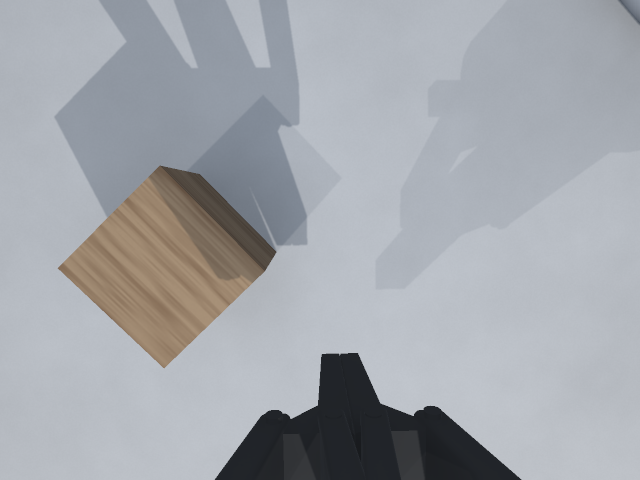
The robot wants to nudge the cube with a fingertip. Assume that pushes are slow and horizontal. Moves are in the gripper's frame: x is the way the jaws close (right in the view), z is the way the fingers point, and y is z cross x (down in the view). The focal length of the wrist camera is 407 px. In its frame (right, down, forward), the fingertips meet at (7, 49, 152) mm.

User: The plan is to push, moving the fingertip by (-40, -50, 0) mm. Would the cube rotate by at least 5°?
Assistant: Yes.
